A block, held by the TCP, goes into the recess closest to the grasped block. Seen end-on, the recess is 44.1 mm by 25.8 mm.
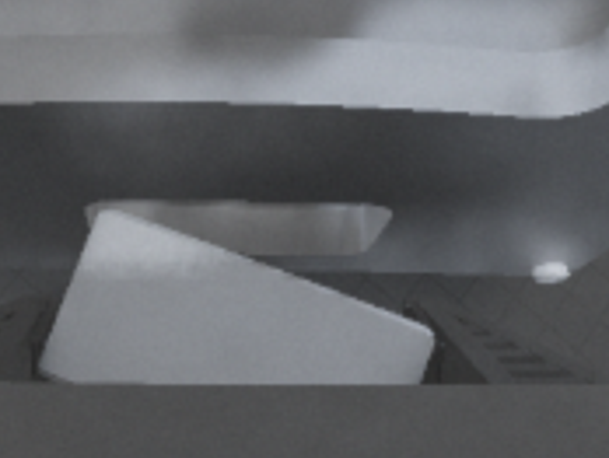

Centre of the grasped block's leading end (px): (265, 280)
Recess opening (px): (236, 230)
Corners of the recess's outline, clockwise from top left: (81, 200), (399, 206), (363, 256), (98, 252)
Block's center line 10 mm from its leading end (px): (237, 354)
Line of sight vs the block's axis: 81 deg
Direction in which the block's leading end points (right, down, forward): [0.36, -0.93, 0.06]
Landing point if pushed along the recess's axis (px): (263, 187)
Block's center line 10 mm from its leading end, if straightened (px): (265, 358)
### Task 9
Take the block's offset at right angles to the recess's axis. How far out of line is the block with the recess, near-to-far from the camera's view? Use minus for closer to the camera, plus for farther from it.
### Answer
-18.3 mm
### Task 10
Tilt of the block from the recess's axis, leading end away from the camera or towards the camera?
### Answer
Towards
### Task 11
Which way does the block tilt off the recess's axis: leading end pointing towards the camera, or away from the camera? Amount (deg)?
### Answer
Towards, 6 deg
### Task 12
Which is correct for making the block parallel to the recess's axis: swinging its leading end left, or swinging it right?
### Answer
Left
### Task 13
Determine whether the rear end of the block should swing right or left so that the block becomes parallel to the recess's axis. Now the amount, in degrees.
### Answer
Right, 21 deg
